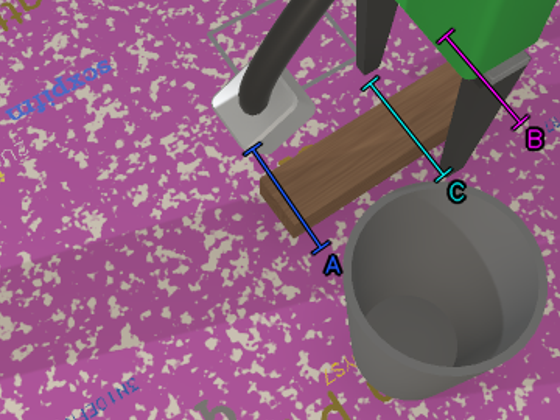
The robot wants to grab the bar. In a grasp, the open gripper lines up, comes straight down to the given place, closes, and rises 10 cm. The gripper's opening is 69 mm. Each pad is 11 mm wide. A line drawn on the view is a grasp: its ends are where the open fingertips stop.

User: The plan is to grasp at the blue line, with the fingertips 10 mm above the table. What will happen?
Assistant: It's held firmly, and lifts cleanly.
